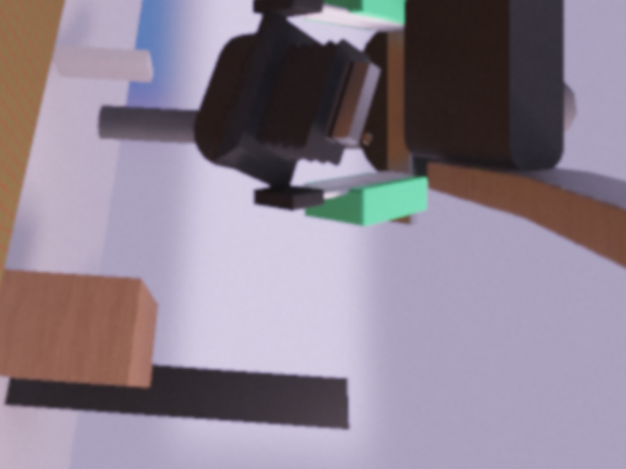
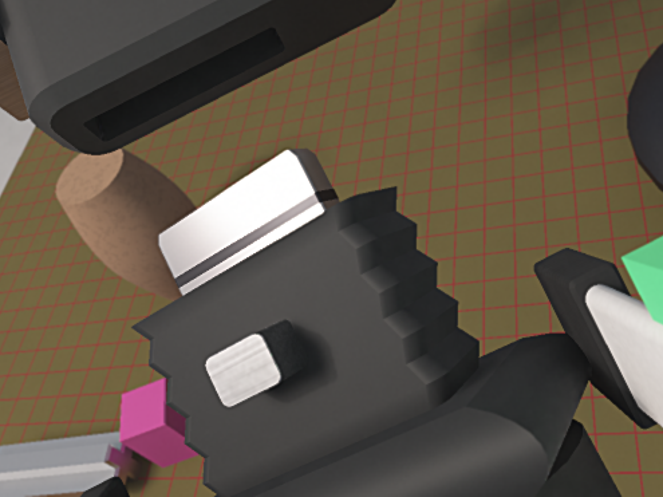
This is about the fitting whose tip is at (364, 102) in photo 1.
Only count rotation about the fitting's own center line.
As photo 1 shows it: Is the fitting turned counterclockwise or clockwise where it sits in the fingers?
Clockwise
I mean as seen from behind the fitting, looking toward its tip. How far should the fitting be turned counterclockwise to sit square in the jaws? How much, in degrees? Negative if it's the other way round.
-23
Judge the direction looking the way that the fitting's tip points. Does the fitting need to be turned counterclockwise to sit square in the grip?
No
